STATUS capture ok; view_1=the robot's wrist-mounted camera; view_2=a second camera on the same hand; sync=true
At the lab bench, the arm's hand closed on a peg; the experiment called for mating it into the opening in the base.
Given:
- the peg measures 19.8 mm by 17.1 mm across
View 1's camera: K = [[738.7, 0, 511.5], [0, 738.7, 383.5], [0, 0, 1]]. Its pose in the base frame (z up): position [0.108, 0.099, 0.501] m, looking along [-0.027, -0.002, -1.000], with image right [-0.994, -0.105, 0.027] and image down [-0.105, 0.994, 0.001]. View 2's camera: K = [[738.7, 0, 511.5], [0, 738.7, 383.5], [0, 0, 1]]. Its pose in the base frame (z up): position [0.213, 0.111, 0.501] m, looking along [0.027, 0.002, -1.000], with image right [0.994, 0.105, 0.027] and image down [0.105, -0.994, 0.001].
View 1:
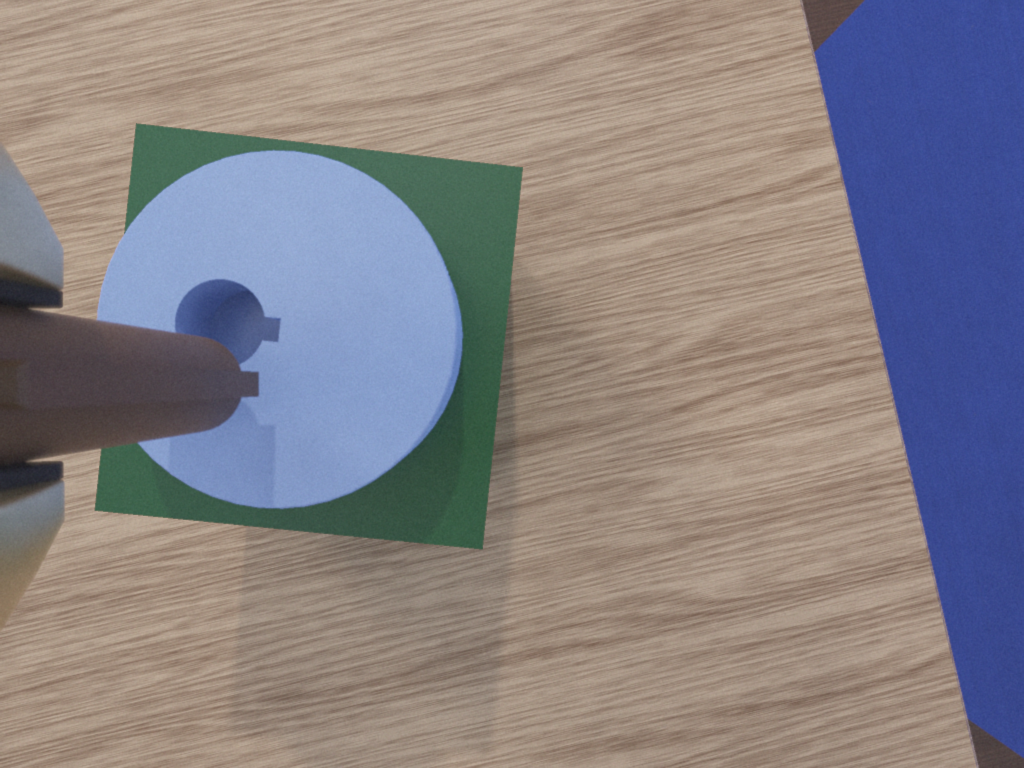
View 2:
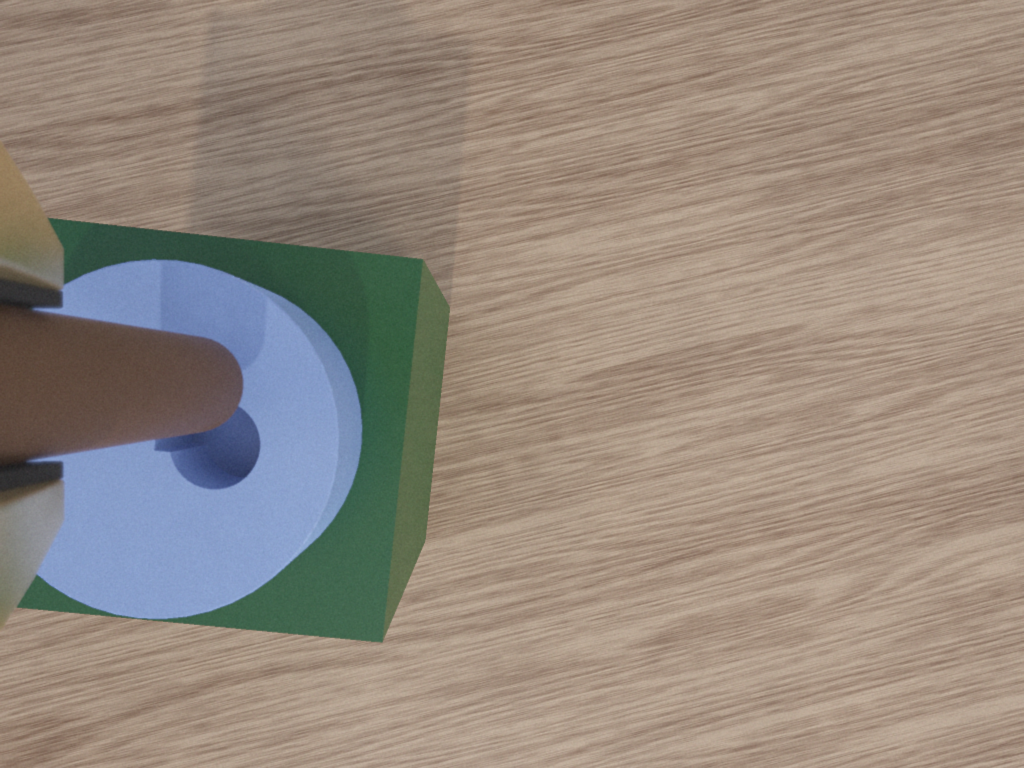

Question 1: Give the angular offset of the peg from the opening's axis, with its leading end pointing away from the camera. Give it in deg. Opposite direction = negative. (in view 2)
0
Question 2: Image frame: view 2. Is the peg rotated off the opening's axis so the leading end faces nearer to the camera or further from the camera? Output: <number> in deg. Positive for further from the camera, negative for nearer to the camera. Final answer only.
0
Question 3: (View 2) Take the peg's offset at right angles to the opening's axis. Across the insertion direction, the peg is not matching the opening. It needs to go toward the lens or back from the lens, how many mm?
Back from the lens, 1.8 mm.
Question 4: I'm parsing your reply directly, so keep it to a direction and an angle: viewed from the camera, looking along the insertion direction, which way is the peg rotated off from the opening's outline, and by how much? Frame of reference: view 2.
counterclockwise 6°
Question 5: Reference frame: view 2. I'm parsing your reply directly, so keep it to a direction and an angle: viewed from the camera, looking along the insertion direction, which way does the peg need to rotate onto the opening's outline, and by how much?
clockwise 6°
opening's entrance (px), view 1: (220, 323)
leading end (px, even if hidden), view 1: (196, 384)
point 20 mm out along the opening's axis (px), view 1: (175, 314)
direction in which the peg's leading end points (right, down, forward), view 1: [-0.03, 0.00, 1.00]
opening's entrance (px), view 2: (215, 444)
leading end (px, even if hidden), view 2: (196, 384)
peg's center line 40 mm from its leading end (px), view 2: (67, 384)
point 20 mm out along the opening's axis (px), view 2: (169, 454)
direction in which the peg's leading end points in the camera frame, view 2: [-0.03, 0.00, 1.00]
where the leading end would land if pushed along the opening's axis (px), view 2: (217, 384)
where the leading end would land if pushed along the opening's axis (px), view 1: (217, 384)
